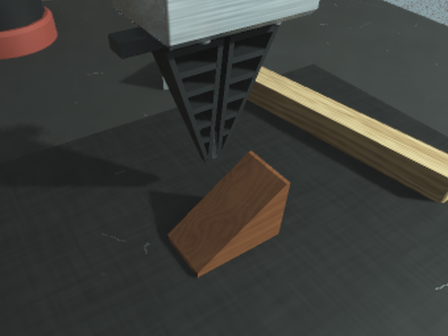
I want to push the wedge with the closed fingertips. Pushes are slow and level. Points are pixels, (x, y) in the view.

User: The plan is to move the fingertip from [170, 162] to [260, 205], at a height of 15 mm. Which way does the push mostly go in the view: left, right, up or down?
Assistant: right

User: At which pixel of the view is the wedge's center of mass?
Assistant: [236, 214]

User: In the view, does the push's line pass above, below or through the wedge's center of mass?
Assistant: Above it

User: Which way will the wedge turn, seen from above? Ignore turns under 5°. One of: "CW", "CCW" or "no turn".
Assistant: CW
